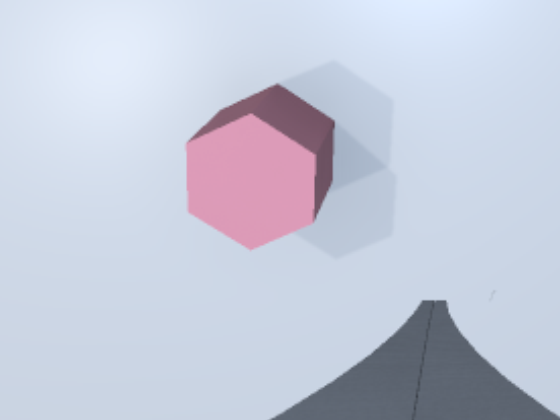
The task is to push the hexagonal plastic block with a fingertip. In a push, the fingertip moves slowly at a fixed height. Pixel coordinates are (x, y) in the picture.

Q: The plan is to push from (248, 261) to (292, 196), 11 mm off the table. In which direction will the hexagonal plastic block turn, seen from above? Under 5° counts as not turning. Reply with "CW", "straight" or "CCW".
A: CCW
